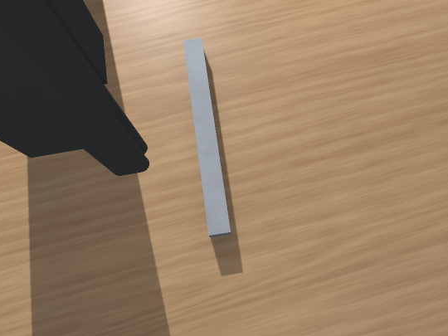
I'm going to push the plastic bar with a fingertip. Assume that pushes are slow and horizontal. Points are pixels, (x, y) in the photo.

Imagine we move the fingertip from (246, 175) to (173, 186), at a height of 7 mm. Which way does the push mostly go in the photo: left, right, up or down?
left

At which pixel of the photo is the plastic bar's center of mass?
(205, 131)

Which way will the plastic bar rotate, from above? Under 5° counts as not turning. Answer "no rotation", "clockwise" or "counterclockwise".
clockwise
